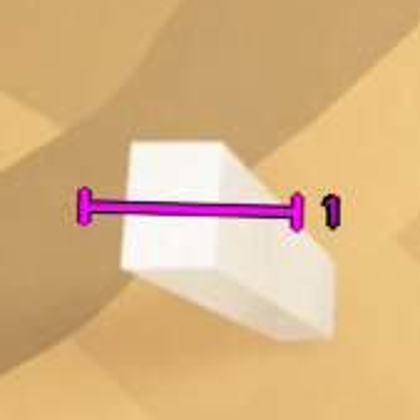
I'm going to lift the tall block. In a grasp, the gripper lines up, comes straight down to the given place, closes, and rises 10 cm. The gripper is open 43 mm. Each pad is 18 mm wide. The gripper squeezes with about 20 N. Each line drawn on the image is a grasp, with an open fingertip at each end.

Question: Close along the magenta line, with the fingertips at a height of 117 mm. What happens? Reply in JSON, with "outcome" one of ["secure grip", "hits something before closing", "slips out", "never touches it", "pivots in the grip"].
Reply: {"outcome": "secure grip"}
